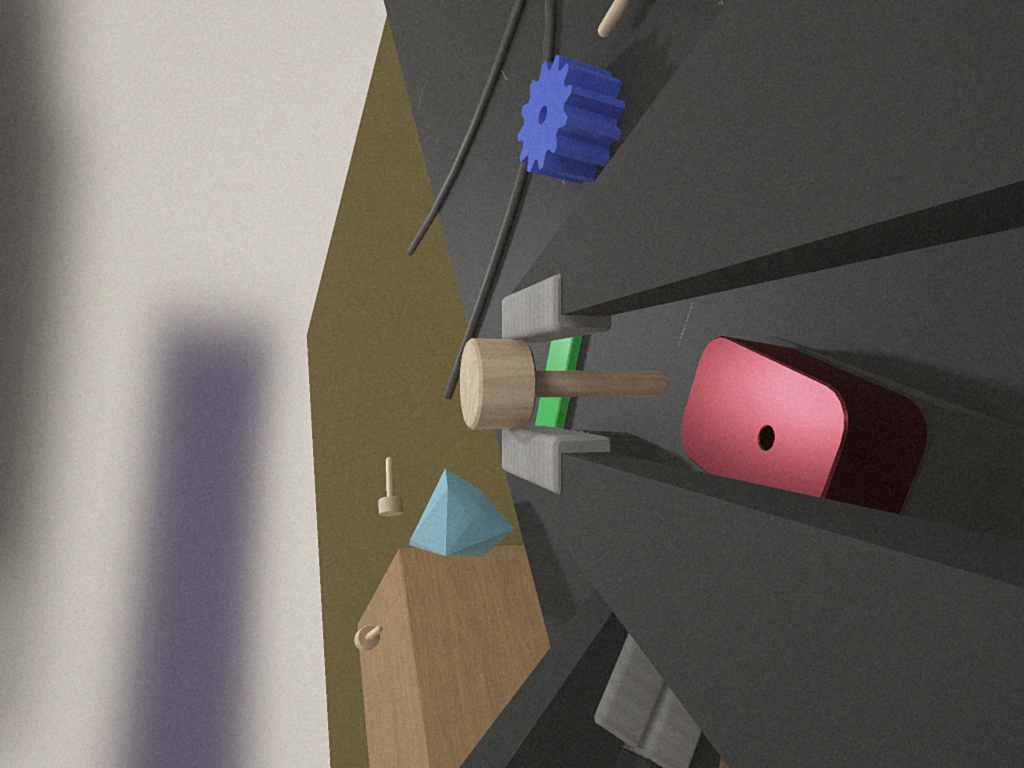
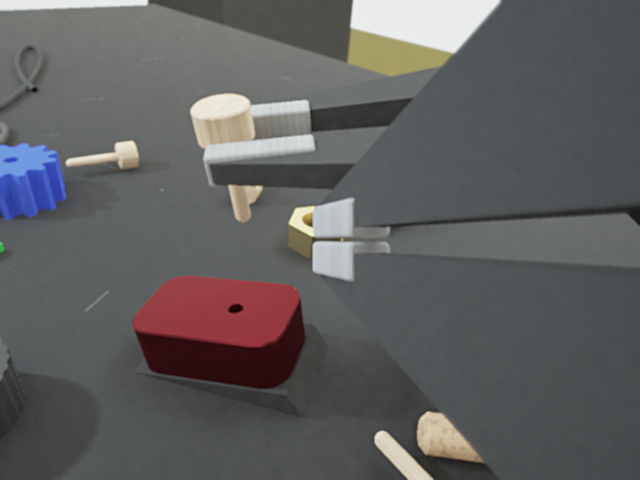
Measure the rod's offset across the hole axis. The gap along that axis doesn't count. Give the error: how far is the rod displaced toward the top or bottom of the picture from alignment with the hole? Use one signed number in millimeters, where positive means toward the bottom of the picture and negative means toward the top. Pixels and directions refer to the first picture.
-7.9 mm

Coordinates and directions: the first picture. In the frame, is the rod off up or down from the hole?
up

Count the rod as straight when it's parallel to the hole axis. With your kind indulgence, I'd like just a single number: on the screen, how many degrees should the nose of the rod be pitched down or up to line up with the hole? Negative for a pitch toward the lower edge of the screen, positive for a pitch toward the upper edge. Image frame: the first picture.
-8°

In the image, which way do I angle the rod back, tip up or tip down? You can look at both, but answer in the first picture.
Tip down

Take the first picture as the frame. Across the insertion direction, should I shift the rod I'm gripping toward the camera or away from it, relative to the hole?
I should shift it away from the camera.

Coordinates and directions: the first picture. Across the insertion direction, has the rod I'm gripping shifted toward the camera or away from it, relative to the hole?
It has shifted toward the camera.

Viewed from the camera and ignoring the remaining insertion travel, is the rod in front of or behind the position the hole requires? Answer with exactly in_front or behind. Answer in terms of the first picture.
in_front
